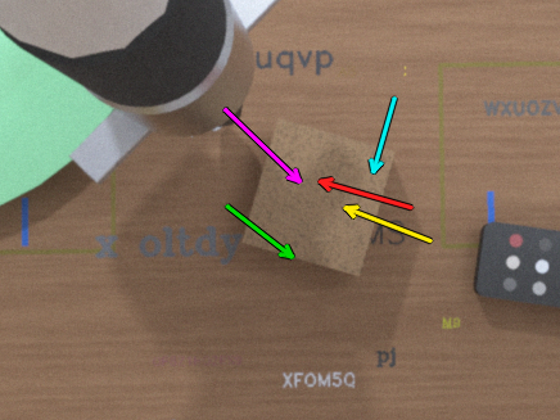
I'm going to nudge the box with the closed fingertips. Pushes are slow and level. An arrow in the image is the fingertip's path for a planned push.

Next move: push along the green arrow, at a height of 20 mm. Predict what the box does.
It slides, and turns counterclockwise by about 40° (seen from above).

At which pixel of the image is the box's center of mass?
(321, 199)

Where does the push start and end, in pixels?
From (227, 206) to (291, 256)
